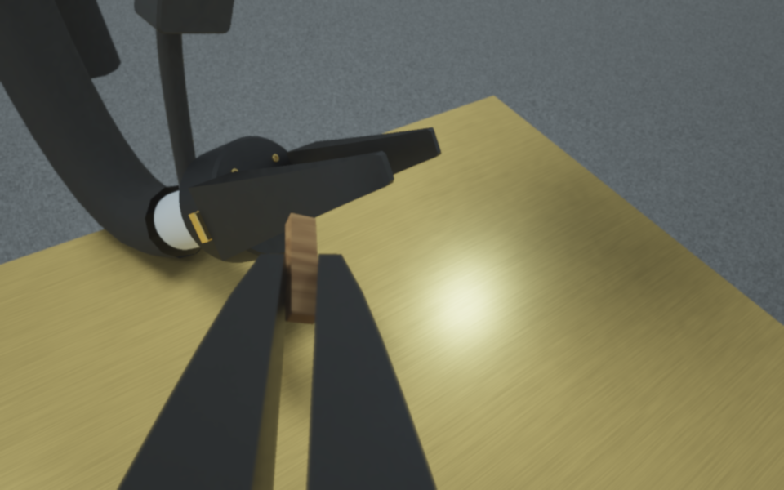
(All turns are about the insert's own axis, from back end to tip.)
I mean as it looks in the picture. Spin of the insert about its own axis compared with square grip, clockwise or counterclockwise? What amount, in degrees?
22° clockwise
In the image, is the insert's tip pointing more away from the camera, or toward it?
Away
